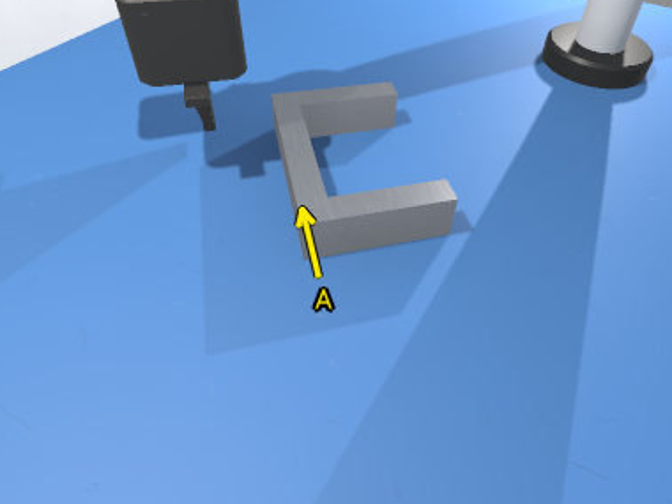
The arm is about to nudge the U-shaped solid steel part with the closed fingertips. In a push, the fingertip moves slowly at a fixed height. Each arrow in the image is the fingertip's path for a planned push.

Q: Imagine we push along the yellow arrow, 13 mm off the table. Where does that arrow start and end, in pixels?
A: From (318, 275) to (302, 209)

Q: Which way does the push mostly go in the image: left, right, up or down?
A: up

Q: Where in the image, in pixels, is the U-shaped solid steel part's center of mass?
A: (334, 161)

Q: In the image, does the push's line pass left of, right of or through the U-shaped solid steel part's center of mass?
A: Left of it

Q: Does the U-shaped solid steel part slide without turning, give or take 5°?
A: No
